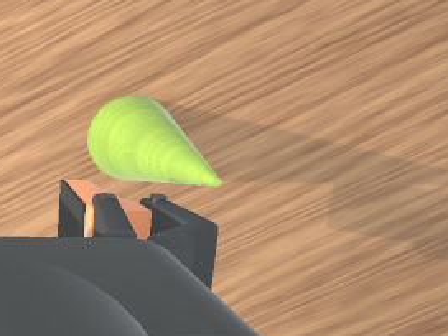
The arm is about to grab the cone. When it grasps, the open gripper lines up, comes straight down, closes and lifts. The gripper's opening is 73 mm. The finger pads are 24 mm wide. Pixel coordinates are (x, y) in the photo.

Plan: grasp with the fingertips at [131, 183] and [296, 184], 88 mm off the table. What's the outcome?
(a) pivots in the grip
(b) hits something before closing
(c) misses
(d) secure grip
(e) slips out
d
